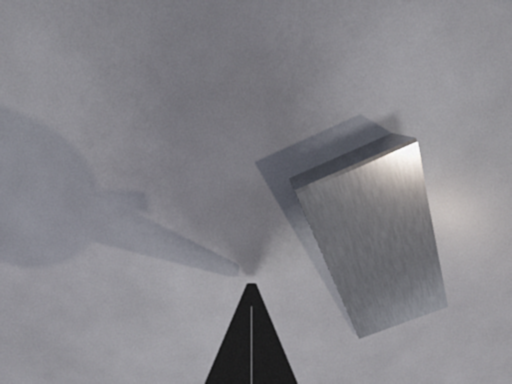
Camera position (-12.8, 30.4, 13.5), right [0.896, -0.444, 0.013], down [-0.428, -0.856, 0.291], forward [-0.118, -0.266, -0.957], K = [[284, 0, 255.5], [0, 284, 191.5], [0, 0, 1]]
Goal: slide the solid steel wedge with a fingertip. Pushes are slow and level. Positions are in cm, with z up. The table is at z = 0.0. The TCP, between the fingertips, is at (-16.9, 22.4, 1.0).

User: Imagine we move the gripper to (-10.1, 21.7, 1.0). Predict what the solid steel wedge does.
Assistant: It slides, and turns counterclockwise by about 15° (seen from above).

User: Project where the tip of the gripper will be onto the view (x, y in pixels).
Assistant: (380, 245)

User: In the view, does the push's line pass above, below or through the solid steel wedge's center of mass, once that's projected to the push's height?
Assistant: Below it
